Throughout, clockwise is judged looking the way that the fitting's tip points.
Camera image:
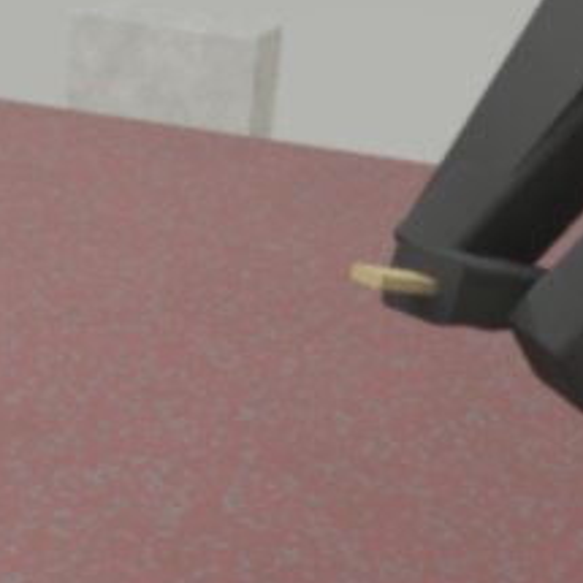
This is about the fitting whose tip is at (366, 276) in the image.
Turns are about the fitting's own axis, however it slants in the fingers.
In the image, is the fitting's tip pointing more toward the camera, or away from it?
Toward

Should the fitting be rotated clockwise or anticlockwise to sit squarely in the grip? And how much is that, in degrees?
Anticlockwise, 15°
